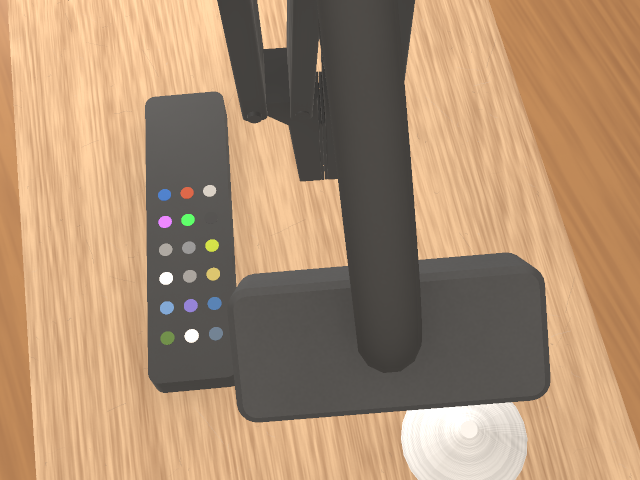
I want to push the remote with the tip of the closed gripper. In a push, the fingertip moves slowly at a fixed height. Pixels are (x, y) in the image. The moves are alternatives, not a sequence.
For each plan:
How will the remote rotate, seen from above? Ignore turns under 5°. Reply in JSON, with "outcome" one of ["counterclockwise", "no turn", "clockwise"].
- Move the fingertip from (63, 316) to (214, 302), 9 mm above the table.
{"outcome": "counterclockwise"}
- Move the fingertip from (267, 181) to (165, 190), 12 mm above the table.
{"outcome": "counterclockwise"}
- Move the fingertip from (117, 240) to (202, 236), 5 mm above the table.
{"outcome": "no turn"}
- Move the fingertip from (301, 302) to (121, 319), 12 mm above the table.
{"outcome": "clockwise"}
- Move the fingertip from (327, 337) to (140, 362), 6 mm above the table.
{"outcome": "clockwise"}
